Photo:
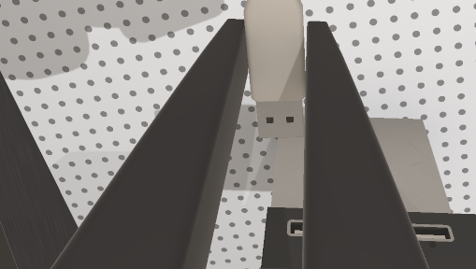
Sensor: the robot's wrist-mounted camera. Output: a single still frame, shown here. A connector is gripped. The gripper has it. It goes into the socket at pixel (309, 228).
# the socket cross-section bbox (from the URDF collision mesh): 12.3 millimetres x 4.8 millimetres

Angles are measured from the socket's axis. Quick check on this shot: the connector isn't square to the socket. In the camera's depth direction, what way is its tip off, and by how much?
Toward the camera, 4°
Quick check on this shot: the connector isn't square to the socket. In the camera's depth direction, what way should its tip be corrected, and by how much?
Away from the camera, 4°
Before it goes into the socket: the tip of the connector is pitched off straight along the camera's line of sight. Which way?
Toward the lens
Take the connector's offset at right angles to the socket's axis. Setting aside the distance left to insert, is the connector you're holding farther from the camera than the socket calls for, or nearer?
Nearer
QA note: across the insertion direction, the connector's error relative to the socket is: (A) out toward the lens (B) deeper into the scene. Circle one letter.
A
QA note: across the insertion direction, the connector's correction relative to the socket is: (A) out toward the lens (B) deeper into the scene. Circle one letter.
B
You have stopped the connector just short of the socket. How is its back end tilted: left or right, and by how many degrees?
Left, 4°
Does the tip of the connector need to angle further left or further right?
Further left
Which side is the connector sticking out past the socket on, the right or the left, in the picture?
left
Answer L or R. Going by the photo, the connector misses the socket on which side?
L
